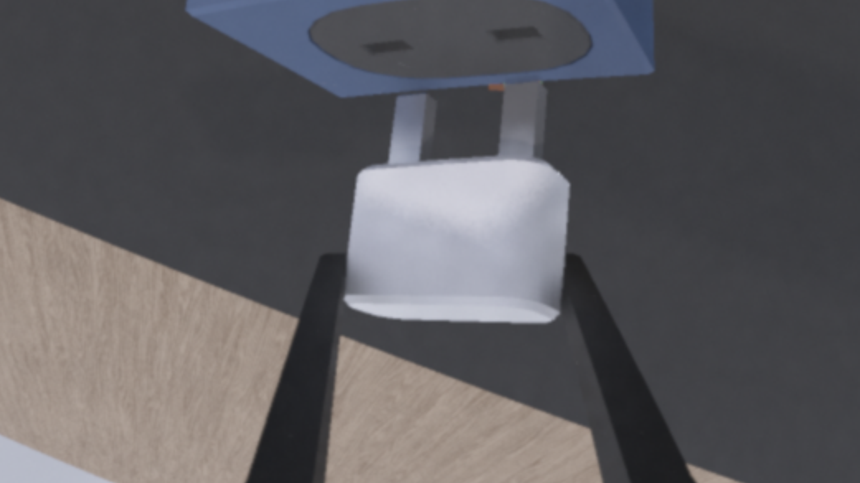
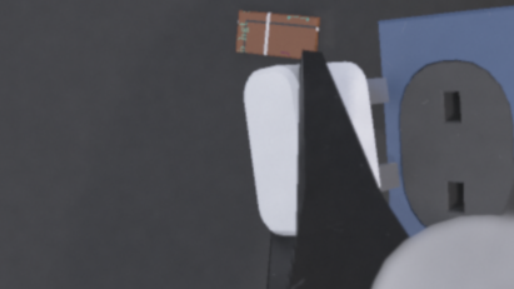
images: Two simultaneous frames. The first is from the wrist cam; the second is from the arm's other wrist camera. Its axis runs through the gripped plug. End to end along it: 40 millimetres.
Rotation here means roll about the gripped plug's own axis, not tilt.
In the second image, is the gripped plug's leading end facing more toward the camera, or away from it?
Away

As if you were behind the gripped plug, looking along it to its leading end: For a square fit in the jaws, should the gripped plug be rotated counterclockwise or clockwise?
Clockwise

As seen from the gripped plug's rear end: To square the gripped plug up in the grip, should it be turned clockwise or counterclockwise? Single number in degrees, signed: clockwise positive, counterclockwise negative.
31

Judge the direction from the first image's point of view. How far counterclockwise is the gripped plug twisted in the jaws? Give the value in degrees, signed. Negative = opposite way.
31

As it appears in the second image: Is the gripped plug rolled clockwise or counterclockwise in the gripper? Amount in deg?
Counterclockwise, 31 degrees
